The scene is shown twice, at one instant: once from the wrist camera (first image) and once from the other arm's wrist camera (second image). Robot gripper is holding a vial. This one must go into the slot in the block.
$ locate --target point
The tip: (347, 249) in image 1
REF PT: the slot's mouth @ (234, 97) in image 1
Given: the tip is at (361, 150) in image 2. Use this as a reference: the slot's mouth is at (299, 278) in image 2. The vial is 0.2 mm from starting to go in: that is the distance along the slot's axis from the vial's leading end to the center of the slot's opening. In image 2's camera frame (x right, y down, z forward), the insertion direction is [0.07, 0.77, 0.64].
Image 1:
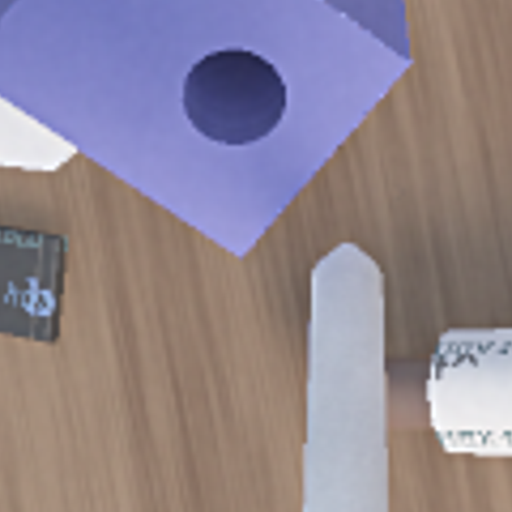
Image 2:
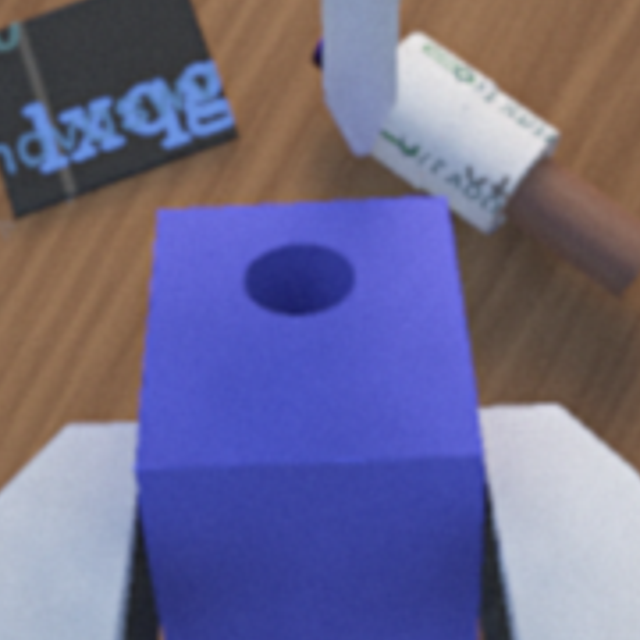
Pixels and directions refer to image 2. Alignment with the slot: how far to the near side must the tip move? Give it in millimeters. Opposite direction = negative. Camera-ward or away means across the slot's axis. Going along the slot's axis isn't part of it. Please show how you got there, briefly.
Image 2: tip at (361, 150), slot at (299, 278)
Image 1: tip at (347, 249), slot at (234, 97)
Let g be the gap along the axis, d the offset away from image 2's camera, and s the offset to the right in image 2
s ≈ 7.3 mm
In image 2 it looks 14.0 mm out along the axis: 0.77 g + 0.64 d - 0.02 s = 14.0
In image 1 it looks 14.6 mm across the axis (right is positive): 0.84 d - 0.54 s = 14.6
Solving: g = 0.0 mm, d = 22.1 mm
Answer: 22.1
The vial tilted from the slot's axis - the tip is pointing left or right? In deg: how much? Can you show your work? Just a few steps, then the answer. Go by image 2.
Tip at (361, 150)
10 mm back along its center line: (361, 74)
If it were straight, that would be at (359, 74)
The difference has a component of 1.4 px right
At about 9.23 px/mm, that's 1.4 / 9.23 = 0.2 mm
Its rear end leans asin(0.2 / 10) = 1° that way, so its tip points left
Answer: Left, 1 degree
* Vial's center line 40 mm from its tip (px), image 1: (346, 452)
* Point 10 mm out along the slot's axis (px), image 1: (231, 137)
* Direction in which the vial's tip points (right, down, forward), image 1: [0.02, -0.56, 0.83]
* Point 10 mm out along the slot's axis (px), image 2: (294, 200)
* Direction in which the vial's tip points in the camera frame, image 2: [0.06, 0.76, 0.65]
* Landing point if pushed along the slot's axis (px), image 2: (361, 151)
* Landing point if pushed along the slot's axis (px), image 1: (347, 249)
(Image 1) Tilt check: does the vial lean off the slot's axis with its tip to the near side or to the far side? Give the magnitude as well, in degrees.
0 degrees
